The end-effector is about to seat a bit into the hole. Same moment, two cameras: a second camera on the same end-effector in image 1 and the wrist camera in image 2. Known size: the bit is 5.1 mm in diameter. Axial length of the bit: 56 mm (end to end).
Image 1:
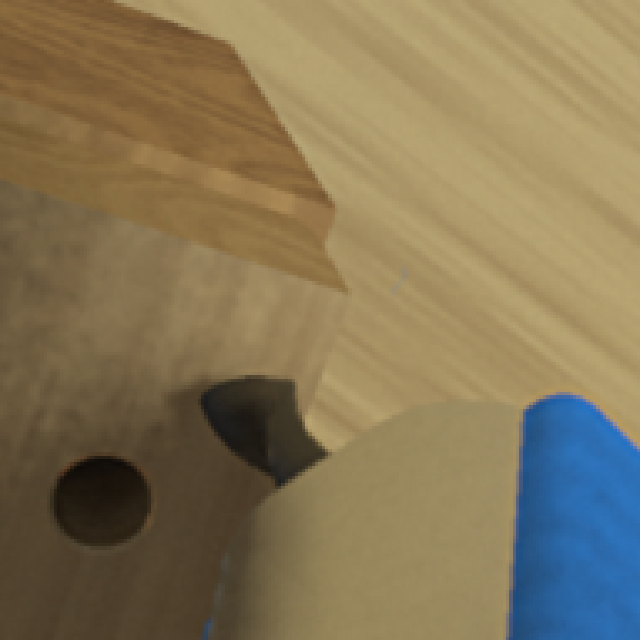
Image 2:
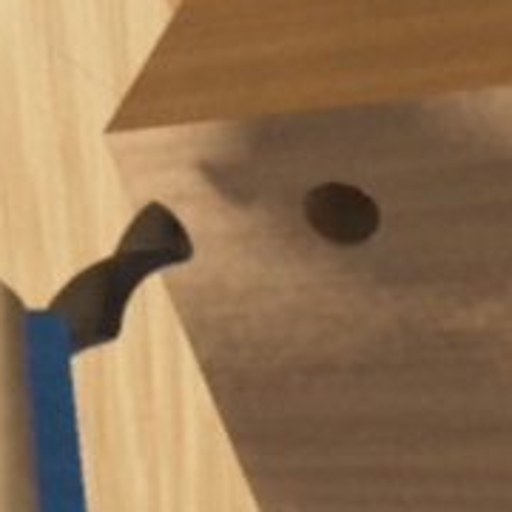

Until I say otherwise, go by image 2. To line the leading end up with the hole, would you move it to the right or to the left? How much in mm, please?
10.7 mm right
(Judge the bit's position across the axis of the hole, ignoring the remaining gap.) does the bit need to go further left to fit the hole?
no
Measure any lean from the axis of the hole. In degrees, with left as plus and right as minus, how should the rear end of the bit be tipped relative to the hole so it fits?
-8°
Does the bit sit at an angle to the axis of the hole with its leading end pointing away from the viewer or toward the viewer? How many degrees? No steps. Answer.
11° away
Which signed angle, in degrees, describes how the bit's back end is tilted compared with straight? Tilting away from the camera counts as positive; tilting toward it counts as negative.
-11°
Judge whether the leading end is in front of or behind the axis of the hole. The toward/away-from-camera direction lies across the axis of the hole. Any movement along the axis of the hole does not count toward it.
behind
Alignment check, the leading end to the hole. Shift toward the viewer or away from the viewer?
toward
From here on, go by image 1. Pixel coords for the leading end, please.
(243, 395)
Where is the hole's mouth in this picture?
(102, 503)
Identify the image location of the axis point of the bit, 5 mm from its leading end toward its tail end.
(273, 427)
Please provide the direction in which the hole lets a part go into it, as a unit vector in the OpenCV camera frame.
[-0.26, -0.27, 0.93]
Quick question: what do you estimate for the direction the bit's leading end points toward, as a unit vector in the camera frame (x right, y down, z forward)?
[-0.46, -0.33, 0.82]
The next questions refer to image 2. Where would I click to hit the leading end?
(170, 230)
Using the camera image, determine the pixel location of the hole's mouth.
(340, 215)
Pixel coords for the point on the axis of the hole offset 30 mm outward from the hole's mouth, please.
(218, 505)
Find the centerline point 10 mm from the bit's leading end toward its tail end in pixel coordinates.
(114, 287)
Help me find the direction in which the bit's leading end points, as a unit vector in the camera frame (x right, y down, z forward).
[0.49, -0.40, 0.77]
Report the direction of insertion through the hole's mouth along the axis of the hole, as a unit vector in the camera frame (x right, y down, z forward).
[0.41, -0.61, 0.68]
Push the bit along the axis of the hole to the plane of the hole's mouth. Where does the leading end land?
(196, 180)
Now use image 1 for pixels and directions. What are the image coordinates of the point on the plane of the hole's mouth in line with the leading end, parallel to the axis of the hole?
(233, 365)
